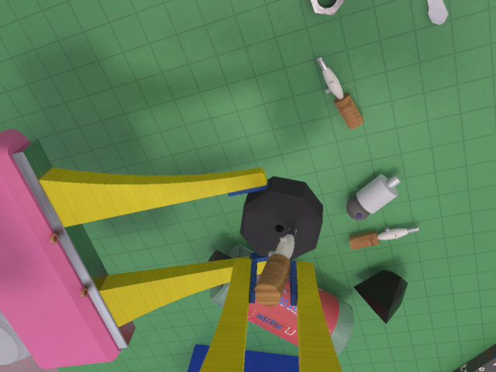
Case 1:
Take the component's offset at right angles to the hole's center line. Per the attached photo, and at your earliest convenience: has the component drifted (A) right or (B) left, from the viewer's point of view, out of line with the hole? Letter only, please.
A
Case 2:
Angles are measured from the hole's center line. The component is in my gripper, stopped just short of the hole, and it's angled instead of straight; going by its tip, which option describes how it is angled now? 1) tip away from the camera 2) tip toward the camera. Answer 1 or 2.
1
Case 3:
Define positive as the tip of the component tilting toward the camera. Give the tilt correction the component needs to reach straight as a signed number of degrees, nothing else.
3
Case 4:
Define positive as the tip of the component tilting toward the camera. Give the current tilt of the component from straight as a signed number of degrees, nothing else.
-3
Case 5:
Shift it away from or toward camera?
Away
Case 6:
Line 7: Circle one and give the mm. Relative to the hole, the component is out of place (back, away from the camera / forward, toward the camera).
Forward, toward the camera, 1 mm
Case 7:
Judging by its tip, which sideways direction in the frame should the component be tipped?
Left
